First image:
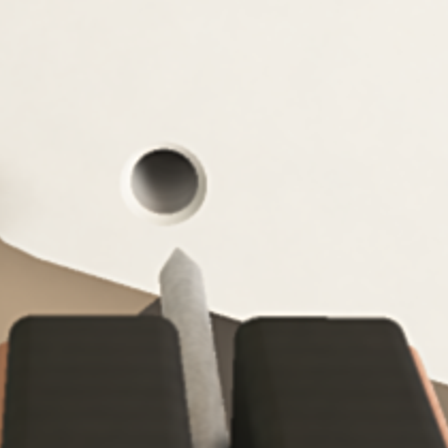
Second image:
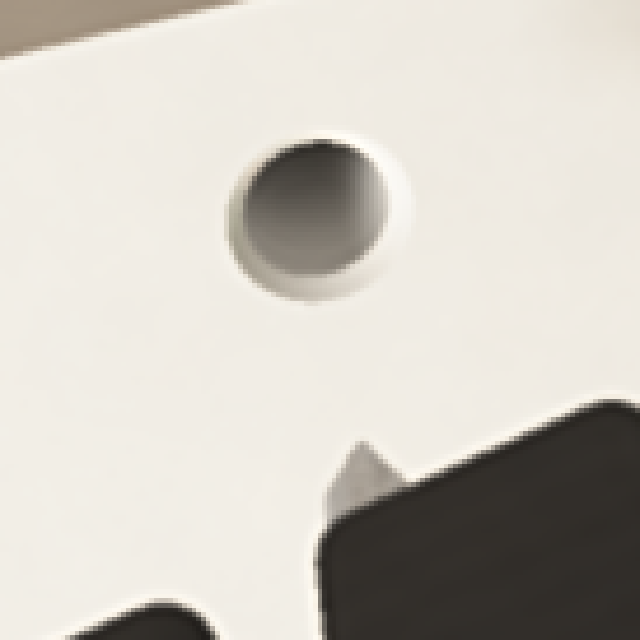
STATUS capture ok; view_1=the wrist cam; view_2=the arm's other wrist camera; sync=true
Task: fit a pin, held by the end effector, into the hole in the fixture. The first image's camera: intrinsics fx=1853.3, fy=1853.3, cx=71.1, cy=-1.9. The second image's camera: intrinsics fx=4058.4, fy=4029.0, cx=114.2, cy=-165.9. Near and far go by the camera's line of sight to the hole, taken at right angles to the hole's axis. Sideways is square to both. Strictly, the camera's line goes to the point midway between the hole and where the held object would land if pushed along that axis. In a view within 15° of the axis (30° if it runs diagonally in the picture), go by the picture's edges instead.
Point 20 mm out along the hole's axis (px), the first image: [146, 266]
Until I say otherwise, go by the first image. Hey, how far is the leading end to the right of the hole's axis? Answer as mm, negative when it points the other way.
1.9
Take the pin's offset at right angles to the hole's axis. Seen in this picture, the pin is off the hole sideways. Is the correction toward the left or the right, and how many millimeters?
Toward the left, 1.9 mm
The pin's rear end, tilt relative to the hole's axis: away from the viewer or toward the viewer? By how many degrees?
Away, 5°
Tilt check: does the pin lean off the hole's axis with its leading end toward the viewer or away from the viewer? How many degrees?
Toward, 5°
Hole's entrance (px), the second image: [319, 216]
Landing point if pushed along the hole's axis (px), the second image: [272, 239]
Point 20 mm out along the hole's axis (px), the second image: [441, 479]
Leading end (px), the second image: [361, 446]
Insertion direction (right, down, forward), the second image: [-0.14, -0.33, 0.93]
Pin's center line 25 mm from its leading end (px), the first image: [201, 431]
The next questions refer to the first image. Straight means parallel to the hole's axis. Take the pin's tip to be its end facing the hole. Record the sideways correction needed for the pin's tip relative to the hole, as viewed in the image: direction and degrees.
Right, 7°
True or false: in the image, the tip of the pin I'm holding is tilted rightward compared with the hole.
False
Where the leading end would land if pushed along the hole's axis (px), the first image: [187, 185]
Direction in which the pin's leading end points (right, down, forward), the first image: [0.00, -0.29, 0.96]
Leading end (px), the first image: [177, 250]
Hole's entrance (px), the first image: [163, 184]
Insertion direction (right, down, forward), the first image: [0.11, -0.18, 0.98]
